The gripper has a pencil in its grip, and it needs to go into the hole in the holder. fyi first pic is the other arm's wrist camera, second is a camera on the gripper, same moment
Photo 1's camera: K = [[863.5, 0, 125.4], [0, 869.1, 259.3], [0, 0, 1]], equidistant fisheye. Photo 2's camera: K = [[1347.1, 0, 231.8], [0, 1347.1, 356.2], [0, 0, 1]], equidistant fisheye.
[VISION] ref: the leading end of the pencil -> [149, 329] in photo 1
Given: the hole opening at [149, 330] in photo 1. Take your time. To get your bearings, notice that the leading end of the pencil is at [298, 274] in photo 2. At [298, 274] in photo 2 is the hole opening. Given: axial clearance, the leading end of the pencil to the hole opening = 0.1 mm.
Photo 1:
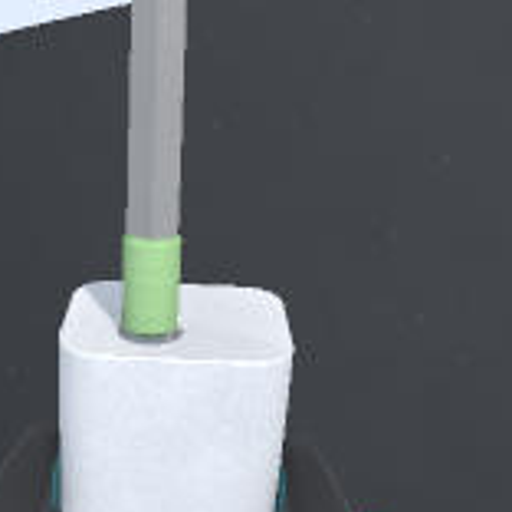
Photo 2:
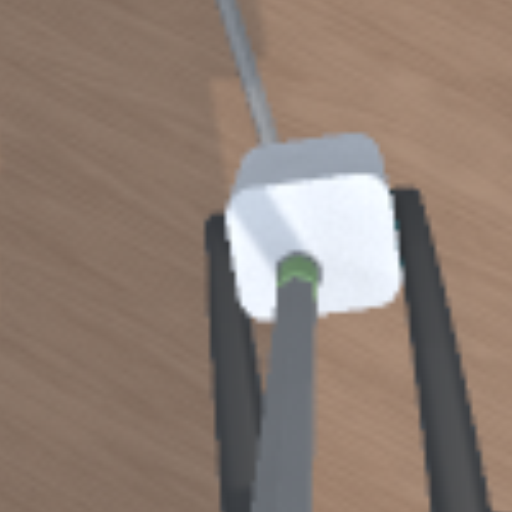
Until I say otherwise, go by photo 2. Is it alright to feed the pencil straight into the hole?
Yes. It's lined up and straight, so push it straight in.
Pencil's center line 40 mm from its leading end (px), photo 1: [158, 32]
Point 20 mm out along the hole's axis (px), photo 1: [154, 188]
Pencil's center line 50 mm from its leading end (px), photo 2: [292, 359]
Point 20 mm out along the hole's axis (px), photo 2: [296, 304]
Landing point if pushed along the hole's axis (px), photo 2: [298, 274]
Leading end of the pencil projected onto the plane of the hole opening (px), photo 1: [149, 330]

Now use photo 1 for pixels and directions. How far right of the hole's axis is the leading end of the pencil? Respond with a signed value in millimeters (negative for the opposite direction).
0.0
